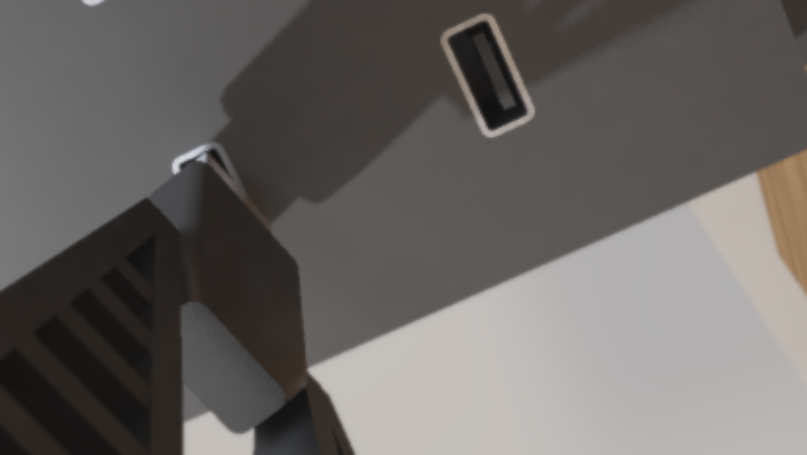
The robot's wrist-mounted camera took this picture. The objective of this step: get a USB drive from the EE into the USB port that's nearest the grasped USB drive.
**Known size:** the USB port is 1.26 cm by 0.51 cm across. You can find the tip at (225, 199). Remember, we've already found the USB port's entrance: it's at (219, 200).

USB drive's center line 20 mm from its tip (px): (222, 262)
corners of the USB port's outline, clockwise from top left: (176, 164), (215, 146), (262, 236), (224, 253)
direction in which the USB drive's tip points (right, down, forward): [0.02, -0.32, 0.95]
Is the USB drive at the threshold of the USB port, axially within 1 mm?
yes
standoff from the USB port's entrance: 0 mm
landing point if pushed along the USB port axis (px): (225, 198)
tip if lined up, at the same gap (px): (219, 201)
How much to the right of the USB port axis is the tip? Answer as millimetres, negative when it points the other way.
1
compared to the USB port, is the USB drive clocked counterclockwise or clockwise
counterclockwise
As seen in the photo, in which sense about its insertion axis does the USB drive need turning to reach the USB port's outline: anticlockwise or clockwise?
clockwise
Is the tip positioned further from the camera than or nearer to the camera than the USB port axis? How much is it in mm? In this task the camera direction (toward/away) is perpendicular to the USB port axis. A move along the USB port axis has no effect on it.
0 mm
